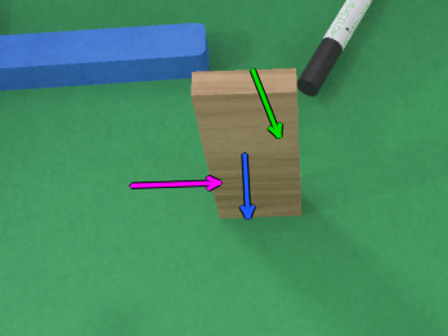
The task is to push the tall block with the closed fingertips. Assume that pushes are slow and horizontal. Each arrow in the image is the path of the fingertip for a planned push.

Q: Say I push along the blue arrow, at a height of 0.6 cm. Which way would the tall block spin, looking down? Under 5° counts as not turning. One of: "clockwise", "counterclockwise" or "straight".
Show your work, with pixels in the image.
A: The push goes from (244, 154) to (248, 217).
In the image, it goes mostly down.
The center of mass is at (253, 152). Projected to the push's height, it's at (259, 202).
The push's line passes left of the center of mass.
Pushing down, left of the center of mass, turns it counterclockwise.
Answer: counterclockwise
